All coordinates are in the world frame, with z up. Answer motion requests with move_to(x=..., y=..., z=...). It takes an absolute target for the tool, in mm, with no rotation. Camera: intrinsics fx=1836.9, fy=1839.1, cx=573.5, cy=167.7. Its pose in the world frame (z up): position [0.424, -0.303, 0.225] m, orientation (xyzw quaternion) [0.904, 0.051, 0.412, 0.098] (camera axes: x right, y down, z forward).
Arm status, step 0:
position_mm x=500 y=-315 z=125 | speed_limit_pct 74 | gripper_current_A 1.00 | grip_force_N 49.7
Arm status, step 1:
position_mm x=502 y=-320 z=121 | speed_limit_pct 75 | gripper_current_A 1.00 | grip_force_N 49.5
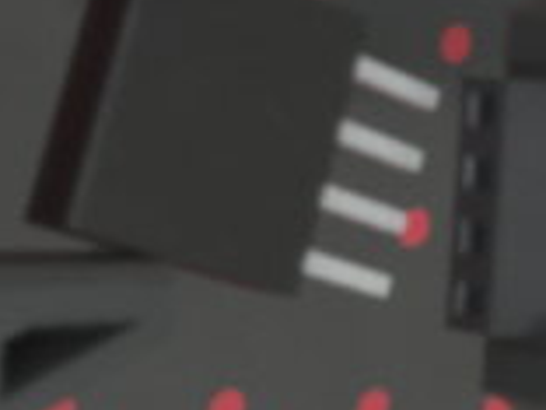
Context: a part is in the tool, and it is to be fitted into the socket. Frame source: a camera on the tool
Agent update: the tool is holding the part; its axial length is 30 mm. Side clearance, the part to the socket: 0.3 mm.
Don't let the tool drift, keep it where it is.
move_to(x=502, y=-320, z=121)
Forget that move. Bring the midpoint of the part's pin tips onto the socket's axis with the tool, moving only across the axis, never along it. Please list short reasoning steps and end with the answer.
Now at x=502 y=-320 z=121
Move by x=0 y=0 z=3
x: 502 + 0 = 502
y: -320 + 0 = -320
z: 121 + 3 = 124
Answer: move_to(x=502, y=-320, z=124)
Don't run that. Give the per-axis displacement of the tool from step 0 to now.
x=2 y=-5 z=-4
